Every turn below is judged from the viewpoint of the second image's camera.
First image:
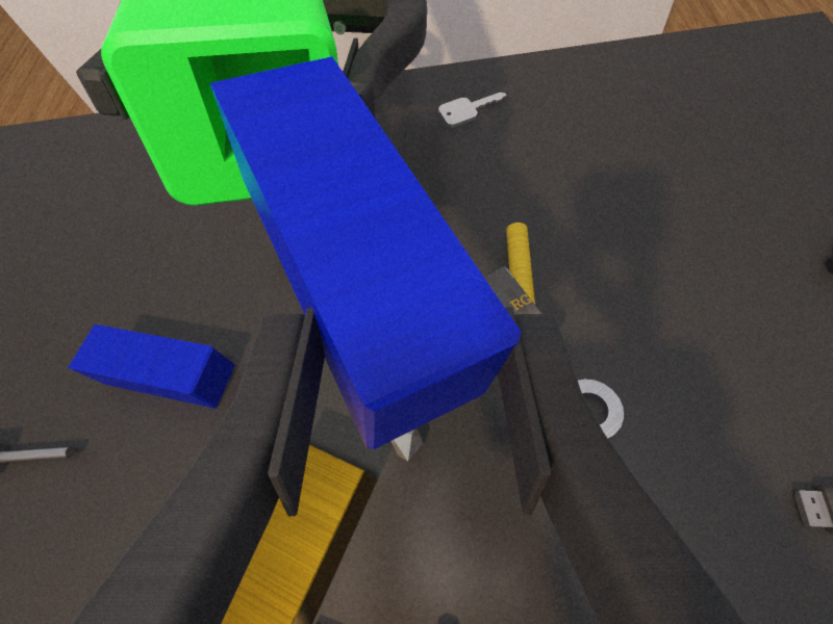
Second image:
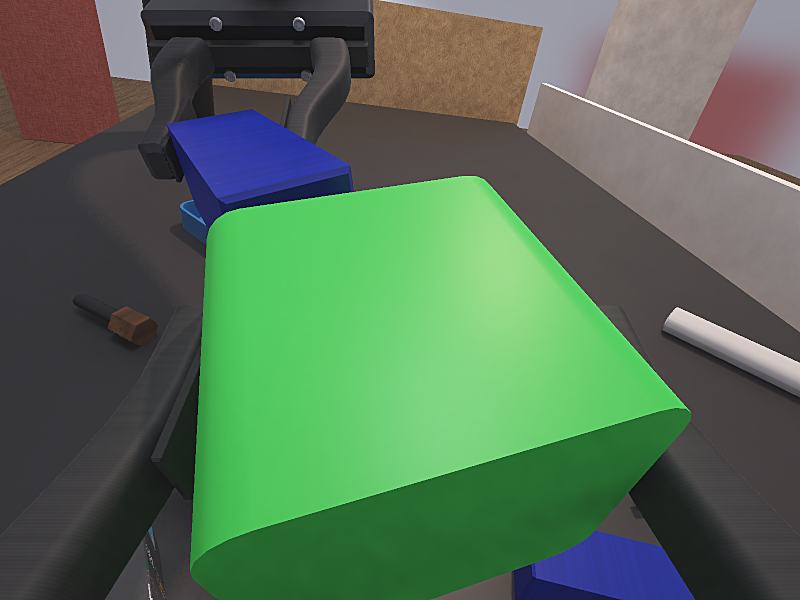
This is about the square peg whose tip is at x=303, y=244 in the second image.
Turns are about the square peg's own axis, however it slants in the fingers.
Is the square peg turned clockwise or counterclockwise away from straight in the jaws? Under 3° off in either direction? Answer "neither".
Counterclockwise
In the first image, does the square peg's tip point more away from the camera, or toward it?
Away
